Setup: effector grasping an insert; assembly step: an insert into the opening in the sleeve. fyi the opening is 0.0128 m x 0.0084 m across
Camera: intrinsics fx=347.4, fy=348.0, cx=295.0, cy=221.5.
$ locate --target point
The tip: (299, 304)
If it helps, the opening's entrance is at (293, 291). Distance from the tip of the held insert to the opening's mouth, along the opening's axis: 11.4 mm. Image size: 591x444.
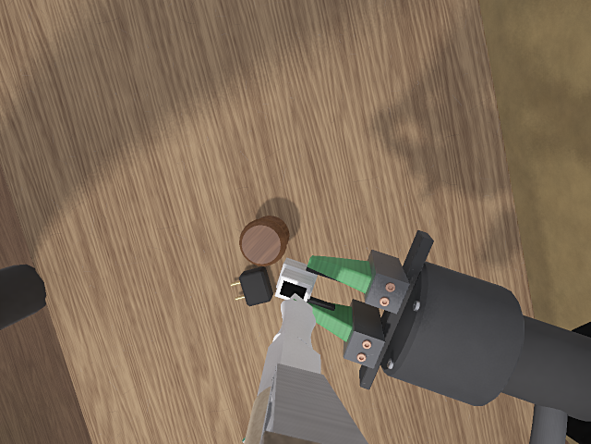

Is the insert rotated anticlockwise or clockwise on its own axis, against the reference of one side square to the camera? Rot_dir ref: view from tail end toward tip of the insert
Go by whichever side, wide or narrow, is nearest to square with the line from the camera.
clockwise
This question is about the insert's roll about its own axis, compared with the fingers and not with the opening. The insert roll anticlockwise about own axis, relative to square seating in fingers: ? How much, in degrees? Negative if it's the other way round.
-23
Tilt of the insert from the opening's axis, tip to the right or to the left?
left
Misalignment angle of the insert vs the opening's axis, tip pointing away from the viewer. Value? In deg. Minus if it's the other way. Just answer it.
+2
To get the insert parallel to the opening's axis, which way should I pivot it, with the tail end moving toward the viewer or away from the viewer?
away
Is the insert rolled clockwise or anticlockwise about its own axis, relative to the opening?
clockwise
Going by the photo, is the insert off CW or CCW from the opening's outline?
It's off 23° CW.
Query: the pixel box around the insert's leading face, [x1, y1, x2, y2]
[286, 293, 312, 315]
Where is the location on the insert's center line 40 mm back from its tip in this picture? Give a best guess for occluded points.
(294, 354)
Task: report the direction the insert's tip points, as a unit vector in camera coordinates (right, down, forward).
[0.06, -0.23, 0.97]
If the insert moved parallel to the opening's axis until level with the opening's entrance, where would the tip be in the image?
(302, 294)
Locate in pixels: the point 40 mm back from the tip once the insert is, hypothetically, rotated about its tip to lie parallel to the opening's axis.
(285, 354)
